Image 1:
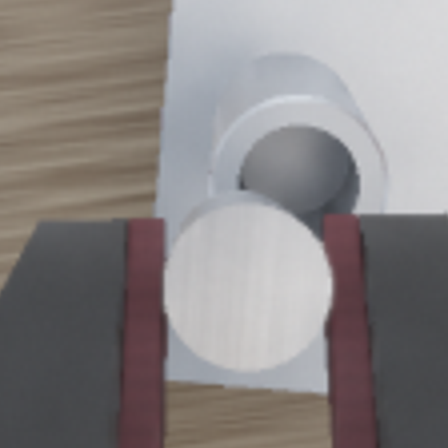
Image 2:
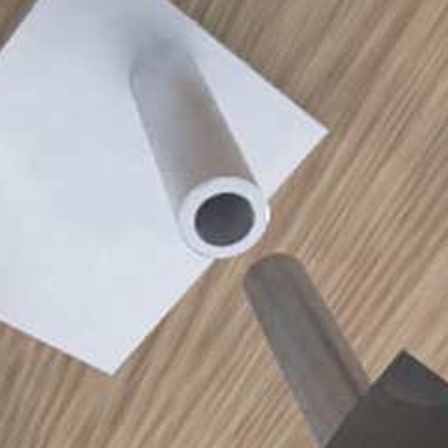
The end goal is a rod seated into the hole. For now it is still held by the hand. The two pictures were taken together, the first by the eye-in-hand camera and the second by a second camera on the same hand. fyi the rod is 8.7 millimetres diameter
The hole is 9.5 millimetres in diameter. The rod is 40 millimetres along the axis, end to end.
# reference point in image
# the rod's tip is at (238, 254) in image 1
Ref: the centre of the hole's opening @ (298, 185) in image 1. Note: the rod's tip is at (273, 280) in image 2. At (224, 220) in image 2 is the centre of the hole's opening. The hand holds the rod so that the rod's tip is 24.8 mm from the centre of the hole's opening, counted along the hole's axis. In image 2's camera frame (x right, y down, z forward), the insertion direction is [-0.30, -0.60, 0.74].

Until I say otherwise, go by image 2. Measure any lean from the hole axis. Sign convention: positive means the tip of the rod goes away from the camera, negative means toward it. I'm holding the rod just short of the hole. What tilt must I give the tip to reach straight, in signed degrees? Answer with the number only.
5
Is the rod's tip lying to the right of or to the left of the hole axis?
right
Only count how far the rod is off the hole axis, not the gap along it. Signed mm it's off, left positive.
-2.8 mm
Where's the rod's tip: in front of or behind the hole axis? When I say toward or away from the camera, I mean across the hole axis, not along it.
in front
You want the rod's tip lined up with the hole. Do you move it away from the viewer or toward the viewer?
away
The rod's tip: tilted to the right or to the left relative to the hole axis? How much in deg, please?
3° left
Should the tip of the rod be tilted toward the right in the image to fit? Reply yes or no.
yes
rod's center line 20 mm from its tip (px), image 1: (242, 268)
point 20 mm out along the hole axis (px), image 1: (305, 217)
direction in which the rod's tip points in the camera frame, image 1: [-0.02, -0.01, 1.00]
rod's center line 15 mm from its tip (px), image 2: (313, 354)
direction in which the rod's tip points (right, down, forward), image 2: [-0.36, -0.64, 0.68]
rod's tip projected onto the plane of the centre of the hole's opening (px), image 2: (232, 190)
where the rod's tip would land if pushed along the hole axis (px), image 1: (238, 209)
